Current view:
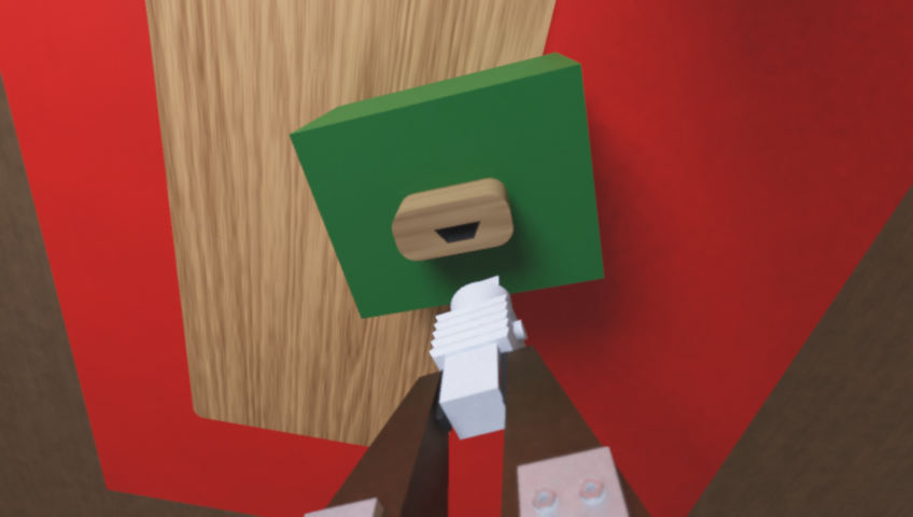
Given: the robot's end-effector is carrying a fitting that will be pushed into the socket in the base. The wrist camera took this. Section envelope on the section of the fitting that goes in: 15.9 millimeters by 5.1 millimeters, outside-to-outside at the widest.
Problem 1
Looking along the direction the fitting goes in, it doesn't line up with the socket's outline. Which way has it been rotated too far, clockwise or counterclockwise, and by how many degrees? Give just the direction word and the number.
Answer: counterclockwise 9.3
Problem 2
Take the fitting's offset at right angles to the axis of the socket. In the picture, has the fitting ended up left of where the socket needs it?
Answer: No
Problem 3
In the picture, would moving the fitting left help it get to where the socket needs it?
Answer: Yes
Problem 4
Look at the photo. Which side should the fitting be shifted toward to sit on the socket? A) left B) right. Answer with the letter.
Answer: A
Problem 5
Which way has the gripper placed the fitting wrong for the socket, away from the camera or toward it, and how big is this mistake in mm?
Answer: Away from the camera, 18.8 mm.
